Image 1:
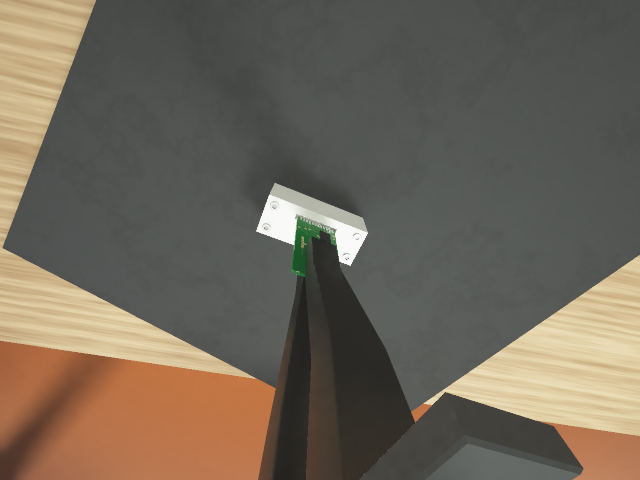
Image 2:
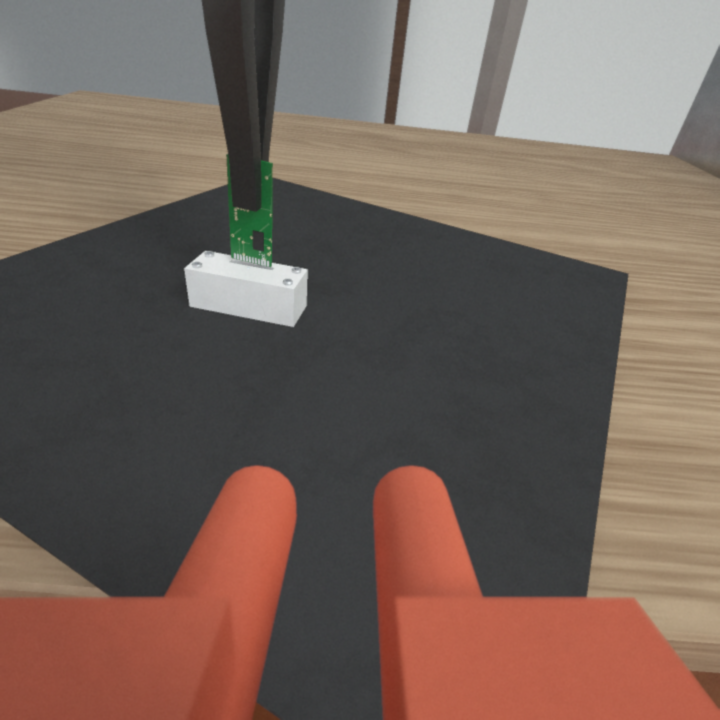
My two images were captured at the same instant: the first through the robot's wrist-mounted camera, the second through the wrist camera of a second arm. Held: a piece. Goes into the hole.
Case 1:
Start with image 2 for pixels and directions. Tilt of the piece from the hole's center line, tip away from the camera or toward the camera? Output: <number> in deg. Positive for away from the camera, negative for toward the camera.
1.2

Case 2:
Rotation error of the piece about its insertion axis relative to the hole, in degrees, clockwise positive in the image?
+2.5

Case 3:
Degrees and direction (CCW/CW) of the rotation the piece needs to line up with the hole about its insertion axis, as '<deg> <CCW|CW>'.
2.5 CCW

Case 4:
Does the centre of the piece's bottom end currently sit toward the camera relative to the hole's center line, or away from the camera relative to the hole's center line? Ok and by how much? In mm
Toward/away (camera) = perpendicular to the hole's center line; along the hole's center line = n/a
0 mm
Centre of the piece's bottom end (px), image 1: [315, 224]
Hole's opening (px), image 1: [315, 224]
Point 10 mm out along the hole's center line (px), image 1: [315, 230]
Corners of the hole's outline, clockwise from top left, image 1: [296, 213], [337, 229], [334, 234], [294, 218]
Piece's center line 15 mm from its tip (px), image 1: [316, 235]
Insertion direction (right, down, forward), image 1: [0.00, -0.45, 0.89]
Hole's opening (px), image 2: [251, 264]
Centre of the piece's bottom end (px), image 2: [251, 262]
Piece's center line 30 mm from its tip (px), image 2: [250, 215]
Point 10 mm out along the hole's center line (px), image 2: [250, 249]
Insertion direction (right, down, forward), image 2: [-0.09, 0.80, 0.60]
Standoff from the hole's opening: 2 mm
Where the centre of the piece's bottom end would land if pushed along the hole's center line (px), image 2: [251, 264]
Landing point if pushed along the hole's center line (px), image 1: [316, 223]

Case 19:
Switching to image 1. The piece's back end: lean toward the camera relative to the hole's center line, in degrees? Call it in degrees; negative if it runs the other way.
-1.2

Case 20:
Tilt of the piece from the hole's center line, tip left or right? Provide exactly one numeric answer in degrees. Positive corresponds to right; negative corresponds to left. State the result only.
-1.4
